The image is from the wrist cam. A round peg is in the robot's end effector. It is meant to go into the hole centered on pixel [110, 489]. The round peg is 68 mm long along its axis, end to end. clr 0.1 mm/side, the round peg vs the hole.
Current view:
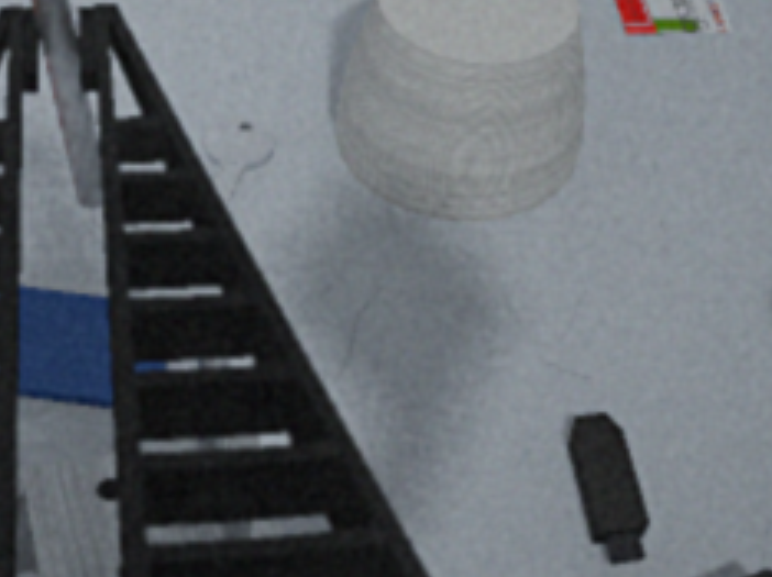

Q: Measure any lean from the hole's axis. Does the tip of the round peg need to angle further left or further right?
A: Further left
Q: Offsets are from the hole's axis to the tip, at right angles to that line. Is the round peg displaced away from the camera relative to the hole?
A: Yes
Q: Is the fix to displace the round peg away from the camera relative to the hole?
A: No
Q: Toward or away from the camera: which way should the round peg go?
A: Toward the camera
